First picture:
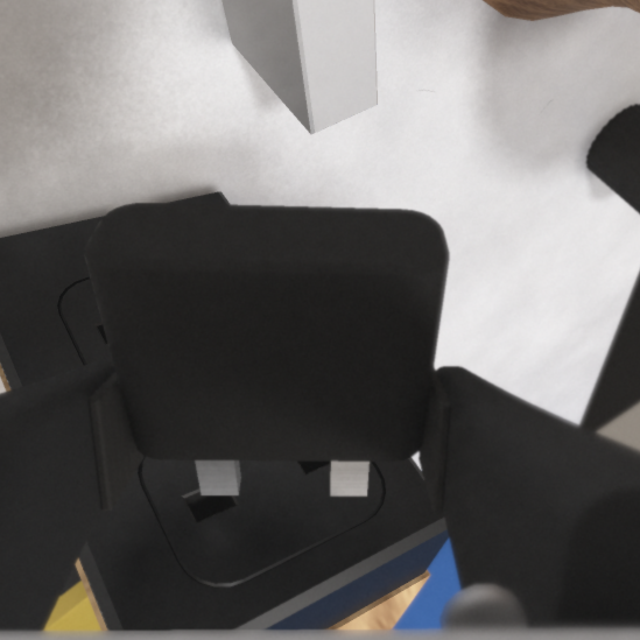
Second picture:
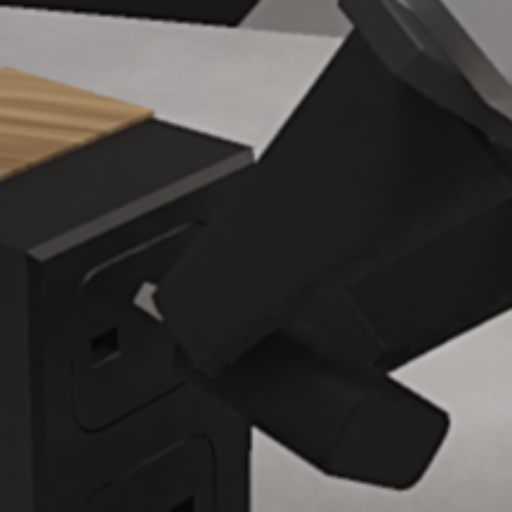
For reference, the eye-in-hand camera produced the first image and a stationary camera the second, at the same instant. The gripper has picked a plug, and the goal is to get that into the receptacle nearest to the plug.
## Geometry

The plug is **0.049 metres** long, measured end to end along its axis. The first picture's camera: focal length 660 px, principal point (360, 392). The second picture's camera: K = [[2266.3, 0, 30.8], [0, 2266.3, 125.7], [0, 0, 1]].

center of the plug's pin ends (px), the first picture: (285, 488)
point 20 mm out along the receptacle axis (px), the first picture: (274, 416)
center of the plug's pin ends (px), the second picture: (172, 302)
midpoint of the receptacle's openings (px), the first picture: (265, 476)
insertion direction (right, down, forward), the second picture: [-0.73, -0.23, 0.64]
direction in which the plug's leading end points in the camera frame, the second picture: [-0.72, -0.45, 0.53]
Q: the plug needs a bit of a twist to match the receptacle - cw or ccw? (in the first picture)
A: ccw
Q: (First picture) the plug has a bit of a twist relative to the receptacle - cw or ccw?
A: cw
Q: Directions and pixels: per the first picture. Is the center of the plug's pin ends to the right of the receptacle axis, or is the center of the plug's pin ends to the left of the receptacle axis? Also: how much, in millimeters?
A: right, 3.9 mm
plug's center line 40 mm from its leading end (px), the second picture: (349, 417)
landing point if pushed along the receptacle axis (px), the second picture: (145, 292)
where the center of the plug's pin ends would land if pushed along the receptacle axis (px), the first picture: (282, 505)
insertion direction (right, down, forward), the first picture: [-0.18, 0.59, 0.78]
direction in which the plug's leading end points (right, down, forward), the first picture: [-0.04, 0.75, 0.66]
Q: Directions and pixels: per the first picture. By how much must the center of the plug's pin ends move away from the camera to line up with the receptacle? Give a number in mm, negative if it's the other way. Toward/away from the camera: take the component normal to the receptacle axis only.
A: 5.4
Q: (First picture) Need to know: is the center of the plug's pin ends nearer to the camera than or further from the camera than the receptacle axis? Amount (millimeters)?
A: nearer, 5.4 mm
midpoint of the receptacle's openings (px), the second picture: (145, 326)
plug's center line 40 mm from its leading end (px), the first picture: (274, 293)
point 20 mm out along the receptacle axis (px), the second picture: (231, 358)
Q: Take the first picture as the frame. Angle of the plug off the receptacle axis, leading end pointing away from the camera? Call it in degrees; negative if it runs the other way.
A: -11
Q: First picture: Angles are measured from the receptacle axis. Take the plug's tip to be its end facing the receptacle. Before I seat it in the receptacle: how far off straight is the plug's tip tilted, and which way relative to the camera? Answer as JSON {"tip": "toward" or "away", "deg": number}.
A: {"tip": "toward", "deg": 11}
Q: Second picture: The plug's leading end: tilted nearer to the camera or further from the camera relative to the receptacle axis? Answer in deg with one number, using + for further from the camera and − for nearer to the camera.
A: -8
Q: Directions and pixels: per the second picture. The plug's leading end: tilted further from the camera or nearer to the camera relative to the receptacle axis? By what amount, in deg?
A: nearer, 8 degrees
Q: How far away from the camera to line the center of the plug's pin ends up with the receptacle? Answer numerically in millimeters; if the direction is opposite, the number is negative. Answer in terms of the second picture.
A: 3.5
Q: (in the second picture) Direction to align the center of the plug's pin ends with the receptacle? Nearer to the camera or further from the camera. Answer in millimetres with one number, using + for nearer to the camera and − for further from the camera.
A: -3.5
